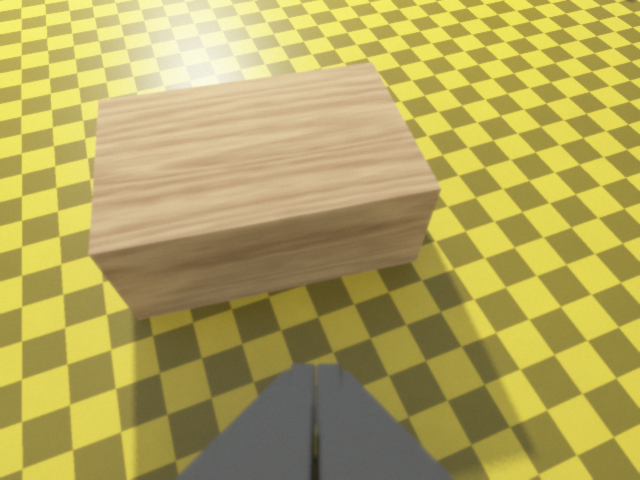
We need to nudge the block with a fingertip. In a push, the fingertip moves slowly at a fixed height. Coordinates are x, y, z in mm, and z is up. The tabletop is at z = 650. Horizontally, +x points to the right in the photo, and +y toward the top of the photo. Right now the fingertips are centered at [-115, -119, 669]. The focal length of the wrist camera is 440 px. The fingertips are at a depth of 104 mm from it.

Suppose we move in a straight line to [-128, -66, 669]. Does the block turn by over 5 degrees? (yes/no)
no
